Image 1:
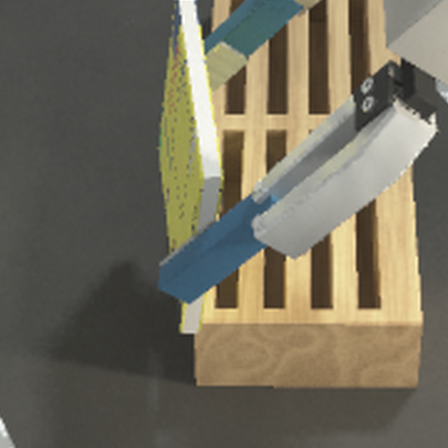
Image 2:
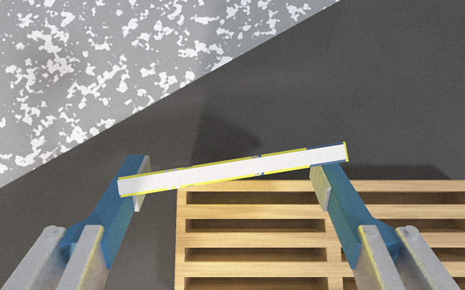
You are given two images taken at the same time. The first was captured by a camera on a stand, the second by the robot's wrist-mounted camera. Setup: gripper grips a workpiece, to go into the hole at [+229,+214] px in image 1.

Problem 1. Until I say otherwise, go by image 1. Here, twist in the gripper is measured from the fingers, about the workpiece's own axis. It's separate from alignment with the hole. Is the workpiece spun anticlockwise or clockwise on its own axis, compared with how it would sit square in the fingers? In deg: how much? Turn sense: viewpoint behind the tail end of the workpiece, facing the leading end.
Anticlockwise, 9 degrees
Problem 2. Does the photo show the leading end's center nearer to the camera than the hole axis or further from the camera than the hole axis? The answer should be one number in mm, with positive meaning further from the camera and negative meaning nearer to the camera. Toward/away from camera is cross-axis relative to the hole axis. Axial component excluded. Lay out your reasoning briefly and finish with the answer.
Leading end at x=178, y=236, hole at x=229, y=214
Gap along the axis ≈ 3.5 mm
Pushed straight in, it lands at x=178, y=242
Its miss has a component of 26.0 px nearer to the camera
Scale that way ≈ 2.01 px/mm
Offset = 26.0 / 2.01 = 12.9 mm
Answer: -12.9
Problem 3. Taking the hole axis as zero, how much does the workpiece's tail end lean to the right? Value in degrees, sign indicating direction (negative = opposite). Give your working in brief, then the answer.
Leading end at x=178, y=236
50 mm back along its center line: x=189, y=148
If it were straight, that would be at x=173, y=146
The difference has a component of 15.8 px to the right
At about 2.72 px/mm, that's 15.8 / 2.72 = 5.8 mm
Its tail end leans asin(5.8 / 50) = 7° that way, so its leading end points to the left
Answer: +7
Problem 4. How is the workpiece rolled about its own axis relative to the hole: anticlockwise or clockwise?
Anticlockwise
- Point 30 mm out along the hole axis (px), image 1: x=228, y=161
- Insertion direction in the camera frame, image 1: [-0.01, 0.81, 0.58]
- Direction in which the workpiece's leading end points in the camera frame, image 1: [-0.13, 0.80, 0.58]
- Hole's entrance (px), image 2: x=255, y=197
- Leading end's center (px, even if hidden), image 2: x=233, y=167
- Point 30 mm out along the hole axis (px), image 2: x=259, y=196
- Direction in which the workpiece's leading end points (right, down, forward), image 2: [0.01, 0.05, 1.00]
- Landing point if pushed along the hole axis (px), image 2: x=232, y=168
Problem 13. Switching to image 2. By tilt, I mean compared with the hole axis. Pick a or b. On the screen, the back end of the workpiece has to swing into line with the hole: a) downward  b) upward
b
